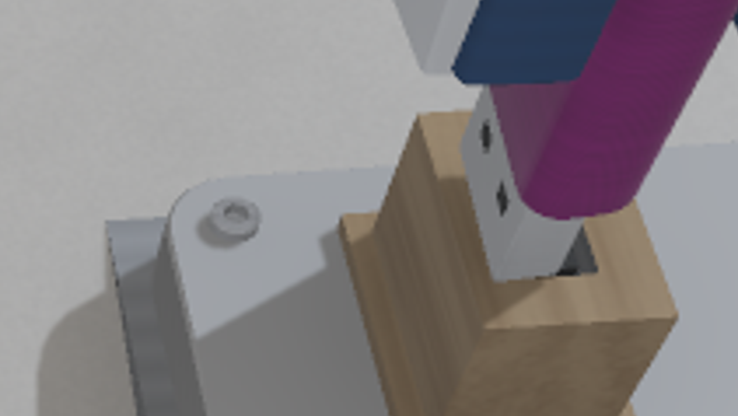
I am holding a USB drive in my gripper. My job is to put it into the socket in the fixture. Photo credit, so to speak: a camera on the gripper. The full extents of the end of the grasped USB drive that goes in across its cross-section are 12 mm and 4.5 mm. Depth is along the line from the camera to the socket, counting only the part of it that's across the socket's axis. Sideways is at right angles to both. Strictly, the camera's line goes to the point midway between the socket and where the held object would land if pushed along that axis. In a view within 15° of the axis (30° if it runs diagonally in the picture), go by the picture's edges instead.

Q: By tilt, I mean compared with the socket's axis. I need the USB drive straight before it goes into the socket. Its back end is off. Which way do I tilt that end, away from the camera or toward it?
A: Away from the camera.
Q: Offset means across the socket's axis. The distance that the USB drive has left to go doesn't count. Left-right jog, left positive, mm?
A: -2.4 mm
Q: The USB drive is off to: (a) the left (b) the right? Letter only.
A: a
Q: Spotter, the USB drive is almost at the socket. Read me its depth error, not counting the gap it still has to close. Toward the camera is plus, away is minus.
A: +2.2 mm
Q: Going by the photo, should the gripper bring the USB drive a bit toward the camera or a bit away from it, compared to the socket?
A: A bit away from the camera, 2.2 mm.
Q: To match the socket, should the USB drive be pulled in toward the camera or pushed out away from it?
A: Pushed out
